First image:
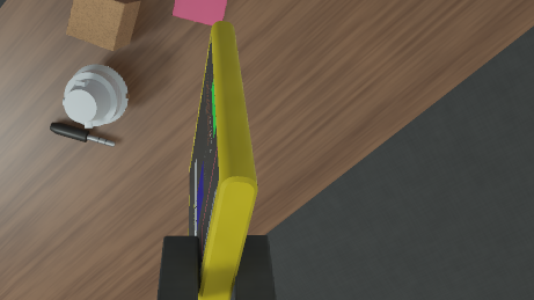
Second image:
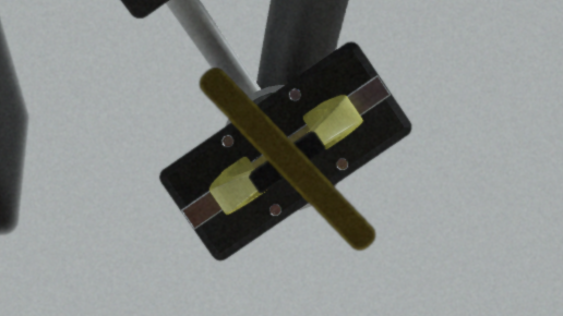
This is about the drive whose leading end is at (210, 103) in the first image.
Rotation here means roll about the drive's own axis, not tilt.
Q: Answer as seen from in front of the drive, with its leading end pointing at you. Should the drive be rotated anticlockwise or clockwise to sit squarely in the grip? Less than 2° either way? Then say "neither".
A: clockwise
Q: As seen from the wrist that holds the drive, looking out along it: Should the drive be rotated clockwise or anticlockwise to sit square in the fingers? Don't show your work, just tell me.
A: anticlockwise
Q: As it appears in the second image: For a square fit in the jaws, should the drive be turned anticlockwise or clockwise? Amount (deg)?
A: 9.4° clockwise
